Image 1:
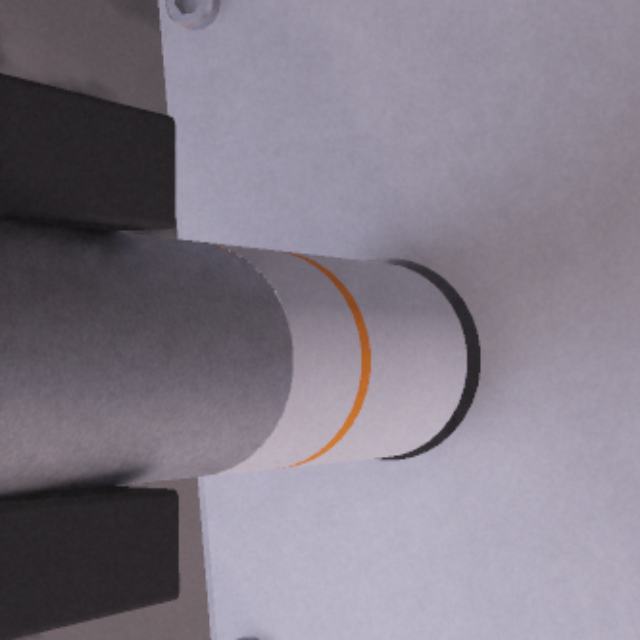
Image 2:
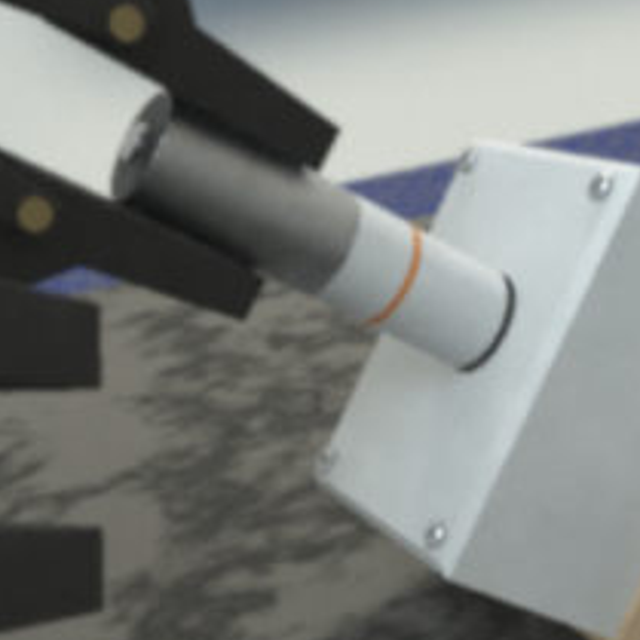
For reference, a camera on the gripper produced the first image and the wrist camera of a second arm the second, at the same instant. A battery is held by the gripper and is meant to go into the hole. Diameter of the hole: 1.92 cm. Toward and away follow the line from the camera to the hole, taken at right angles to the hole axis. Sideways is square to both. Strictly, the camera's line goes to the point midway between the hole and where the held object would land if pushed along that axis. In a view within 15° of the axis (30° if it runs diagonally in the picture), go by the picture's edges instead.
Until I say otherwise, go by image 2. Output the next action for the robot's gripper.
It's lined up and straight, so push it straight in.
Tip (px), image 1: (379, 360)
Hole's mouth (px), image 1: (387, 359)
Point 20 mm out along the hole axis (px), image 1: (275, 358)
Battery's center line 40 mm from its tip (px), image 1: (117, 359)
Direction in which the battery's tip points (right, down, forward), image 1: [0.26, -0.04, 0.96]
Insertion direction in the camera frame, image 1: [0.26, -0.04, 0.96]
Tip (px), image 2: (475, 319)
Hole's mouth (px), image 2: (480, 323)
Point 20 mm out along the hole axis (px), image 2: (389, 276)
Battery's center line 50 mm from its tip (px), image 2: (226, 190)
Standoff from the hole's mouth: 1 mm
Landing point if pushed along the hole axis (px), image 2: (481, 323)
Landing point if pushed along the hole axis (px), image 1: (386, 360)
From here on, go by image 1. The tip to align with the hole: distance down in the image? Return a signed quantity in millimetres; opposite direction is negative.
0
